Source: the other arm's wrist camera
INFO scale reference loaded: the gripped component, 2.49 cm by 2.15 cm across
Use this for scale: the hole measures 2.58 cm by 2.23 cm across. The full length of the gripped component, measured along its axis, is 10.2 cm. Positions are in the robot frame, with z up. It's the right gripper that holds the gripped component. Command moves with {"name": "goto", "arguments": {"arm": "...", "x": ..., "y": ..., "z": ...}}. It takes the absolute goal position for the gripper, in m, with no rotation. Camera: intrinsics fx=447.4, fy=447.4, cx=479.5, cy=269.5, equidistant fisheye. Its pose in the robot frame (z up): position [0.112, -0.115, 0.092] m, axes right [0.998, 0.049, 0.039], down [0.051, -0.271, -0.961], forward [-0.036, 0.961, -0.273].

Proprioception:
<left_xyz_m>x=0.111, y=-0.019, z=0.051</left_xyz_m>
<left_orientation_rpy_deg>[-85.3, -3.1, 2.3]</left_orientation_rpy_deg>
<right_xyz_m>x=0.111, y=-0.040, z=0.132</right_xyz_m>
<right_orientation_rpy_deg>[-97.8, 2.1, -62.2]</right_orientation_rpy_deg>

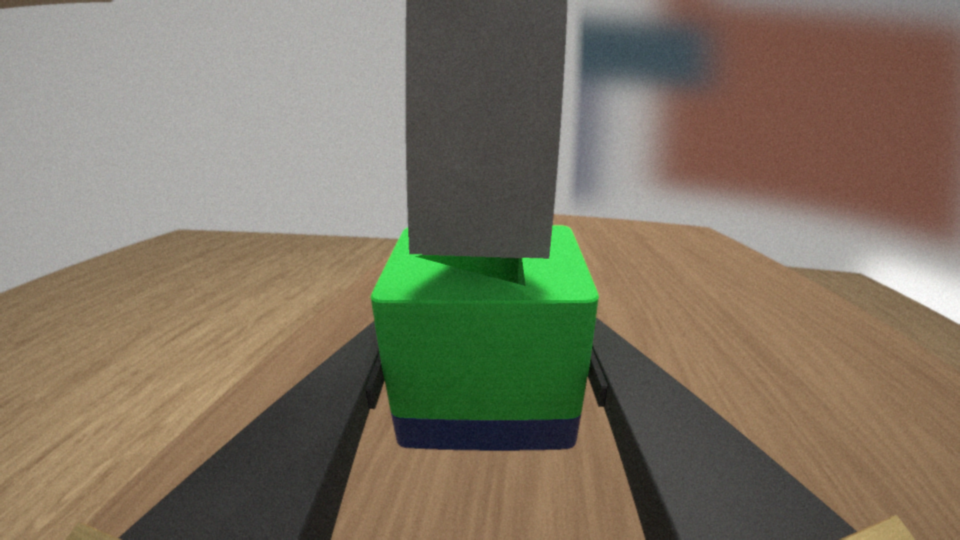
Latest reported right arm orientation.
[-97.8, 2.1, -62.2]
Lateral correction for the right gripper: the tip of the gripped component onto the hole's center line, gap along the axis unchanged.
{"name": "goto", "arguments": {"arm": "right", "x": 0.112, "y": -0.035, "z": 0.133}}
